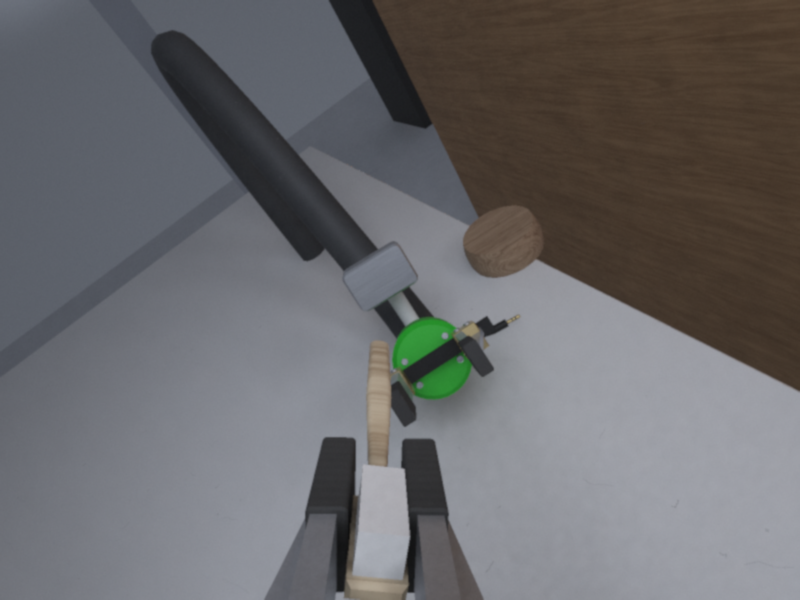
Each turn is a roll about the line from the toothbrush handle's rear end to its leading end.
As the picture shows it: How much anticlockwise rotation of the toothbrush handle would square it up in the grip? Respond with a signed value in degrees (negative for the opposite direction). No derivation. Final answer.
6
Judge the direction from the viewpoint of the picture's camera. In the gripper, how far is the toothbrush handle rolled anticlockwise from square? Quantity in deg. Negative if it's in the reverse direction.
-6
